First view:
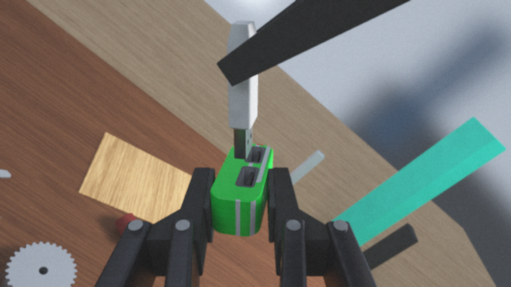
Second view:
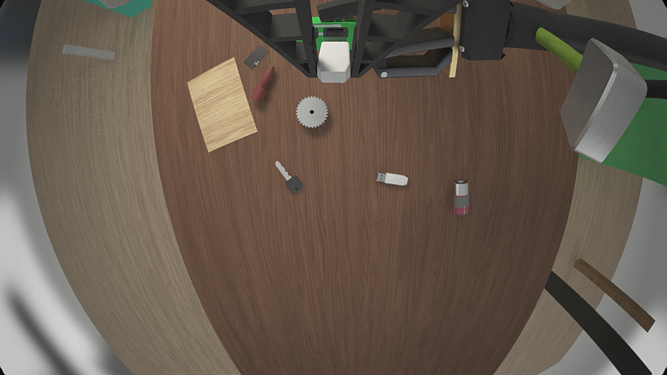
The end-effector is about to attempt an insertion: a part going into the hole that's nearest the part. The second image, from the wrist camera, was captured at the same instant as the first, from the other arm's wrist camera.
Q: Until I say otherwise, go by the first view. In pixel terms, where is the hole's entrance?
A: (247, 176)

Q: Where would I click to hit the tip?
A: (243, 152)

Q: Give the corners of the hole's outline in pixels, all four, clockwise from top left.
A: (244, 167), (257, 168), (251, 186), (237, 184)

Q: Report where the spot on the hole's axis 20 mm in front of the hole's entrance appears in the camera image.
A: (248, 129)

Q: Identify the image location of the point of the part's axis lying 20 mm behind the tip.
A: (243, 100)

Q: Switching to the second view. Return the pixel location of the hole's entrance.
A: (335, 32)

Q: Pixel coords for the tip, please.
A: (335, 40)

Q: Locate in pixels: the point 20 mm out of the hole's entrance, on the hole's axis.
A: (335, 43)

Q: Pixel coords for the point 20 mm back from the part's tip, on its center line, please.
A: (334, 53)

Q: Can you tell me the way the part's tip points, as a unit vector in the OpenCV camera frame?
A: [0.03, -0.82, 0.57]

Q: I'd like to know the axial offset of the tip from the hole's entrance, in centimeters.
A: 1.0 cm

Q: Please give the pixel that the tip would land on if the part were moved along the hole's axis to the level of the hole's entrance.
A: (335, 35)

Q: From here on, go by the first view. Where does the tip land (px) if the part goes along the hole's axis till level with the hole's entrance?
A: (243, 175)

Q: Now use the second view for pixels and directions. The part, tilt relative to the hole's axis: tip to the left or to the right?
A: right

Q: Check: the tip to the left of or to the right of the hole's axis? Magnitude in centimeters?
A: 0.0 cm

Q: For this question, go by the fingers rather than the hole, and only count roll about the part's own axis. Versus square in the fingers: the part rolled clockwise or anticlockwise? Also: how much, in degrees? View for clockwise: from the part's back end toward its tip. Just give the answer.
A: 0°

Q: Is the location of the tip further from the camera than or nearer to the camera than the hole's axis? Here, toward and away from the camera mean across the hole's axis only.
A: further

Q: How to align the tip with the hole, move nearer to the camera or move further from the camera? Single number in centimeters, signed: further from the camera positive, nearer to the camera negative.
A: -0.2

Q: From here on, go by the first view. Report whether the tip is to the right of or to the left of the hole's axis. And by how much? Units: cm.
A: left, 0.2 cm

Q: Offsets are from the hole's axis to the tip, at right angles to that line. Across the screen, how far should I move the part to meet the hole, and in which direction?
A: 2 mm to the right
